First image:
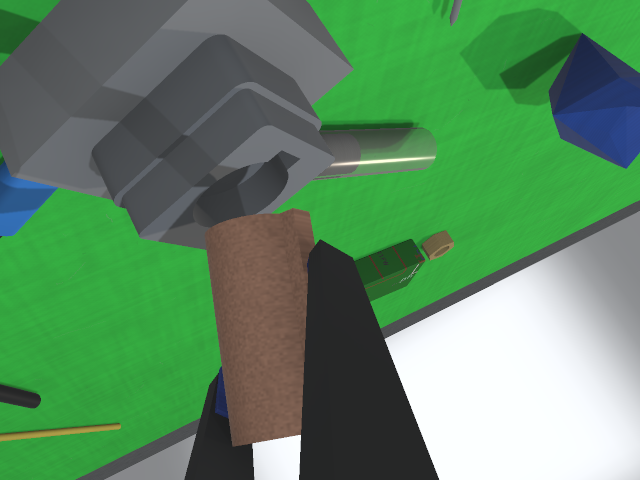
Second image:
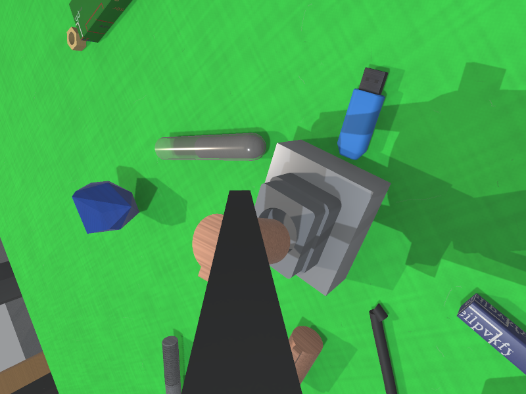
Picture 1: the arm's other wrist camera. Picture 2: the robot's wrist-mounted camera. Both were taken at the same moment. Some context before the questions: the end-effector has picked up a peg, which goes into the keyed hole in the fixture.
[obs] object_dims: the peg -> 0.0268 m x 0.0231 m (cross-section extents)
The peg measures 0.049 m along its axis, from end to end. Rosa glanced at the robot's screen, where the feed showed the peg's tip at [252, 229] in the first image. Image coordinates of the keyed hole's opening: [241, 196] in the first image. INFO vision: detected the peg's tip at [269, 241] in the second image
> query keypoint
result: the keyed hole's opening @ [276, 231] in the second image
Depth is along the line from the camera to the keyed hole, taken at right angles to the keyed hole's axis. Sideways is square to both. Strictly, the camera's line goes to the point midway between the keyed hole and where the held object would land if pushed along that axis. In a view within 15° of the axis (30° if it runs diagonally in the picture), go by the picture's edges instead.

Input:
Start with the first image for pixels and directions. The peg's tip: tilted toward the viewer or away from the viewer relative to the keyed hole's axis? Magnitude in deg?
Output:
Toward, 7°
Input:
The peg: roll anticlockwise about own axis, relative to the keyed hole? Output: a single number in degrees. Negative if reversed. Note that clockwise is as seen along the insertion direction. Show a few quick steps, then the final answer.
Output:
Across its tip, its midline runs from [213, 245] to [295, 212]
Matched to the keyed hole, that would run from [208, 244] to [300, 213]
So it's rolled about 9° anticlockwise
So: 9
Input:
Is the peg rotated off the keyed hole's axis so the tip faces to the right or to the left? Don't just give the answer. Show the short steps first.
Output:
Tip at [252, 229]
30 mm back along its center line: [271, 354]
If it were straight, that would be at [311, 336]
The difference has a component of 43.6 px to the left
At about 4.44 px/mm, that's 43.6 / 4.44 = 9.8 mm
Its back end leans asin(9.8 / 30) = 19° that way, so its tip points to the right
So: Right
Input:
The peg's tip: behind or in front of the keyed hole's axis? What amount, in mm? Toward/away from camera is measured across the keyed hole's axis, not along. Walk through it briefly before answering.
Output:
The first image: tip at [252, 229], keyed hole at [241, 196]
The second image: tip at [269, 241], keyed hole at [276, 231]
Let g be the gap along the axis, d the offset away from the first image's camera, and s the offset to the right in the first image
s ≈ -1.6 mm
In the first image it looks 8.3 mm out along the axis: 0.89 g + 0.46 d = 8.3
In the second image it looks 3.1 mm across the axis (down is positive): -0.97 d + 0.24 s = 3.1
Solving: g = 11.2 mm, d = -3.6 mm
So: In front, 3.6 mm
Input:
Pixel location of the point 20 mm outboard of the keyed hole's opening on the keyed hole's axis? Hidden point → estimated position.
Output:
[277, 261]
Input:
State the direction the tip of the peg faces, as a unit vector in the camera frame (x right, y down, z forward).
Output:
[-0.17, -0.95, 0.26]
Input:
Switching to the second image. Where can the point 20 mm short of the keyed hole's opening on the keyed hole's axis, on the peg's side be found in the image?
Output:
[253, 242]
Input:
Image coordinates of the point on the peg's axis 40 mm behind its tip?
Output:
[227, 242]
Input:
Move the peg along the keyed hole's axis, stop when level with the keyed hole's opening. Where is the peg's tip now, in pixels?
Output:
[281, 235]
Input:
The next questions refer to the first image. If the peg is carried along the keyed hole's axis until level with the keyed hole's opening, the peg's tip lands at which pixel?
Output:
[232, 193]
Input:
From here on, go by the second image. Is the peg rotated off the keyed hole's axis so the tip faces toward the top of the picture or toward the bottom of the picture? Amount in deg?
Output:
Down, 10°
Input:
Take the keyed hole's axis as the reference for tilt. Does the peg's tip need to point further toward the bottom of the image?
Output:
No
